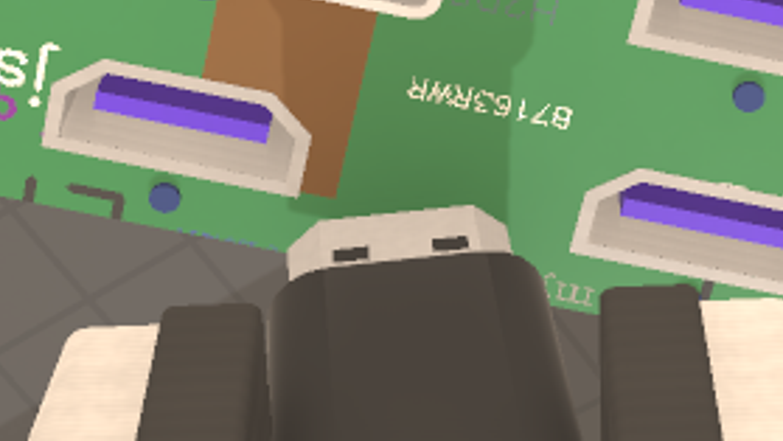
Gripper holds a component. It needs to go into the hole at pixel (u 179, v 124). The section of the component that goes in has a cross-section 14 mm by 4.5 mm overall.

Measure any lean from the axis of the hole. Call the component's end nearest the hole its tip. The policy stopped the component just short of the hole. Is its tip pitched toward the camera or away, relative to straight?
Its tip is pitched away from the camera.
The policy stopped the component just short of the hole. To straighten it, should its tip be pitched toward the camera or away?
Its tip should be pitched toward the camera.
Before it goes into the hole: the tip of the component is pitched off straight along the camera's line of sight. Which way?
Away from the lens
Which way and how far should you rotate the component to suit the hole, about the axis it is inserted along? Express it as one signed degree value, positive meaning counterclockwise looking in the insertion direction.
-15°
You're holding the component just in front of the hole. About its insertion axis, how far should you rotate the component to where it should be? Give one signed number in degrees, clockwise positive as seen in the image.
+15°
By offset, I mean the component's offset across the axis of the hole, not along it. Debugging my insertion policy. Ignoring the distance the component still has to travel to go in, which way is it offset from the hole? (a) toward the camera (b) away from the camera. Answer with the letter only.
b
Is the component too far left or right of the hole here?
right
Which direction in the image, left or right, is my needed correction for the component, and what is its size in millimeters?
Left, 15.1 mm
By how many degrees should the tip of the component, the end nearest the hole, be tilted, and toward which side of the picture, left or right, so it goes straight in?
8° to the right
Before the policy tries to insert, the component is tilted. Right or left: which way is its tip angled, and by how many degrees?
Left, 8 degrees
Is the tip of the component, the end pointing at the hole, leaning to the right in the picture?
No
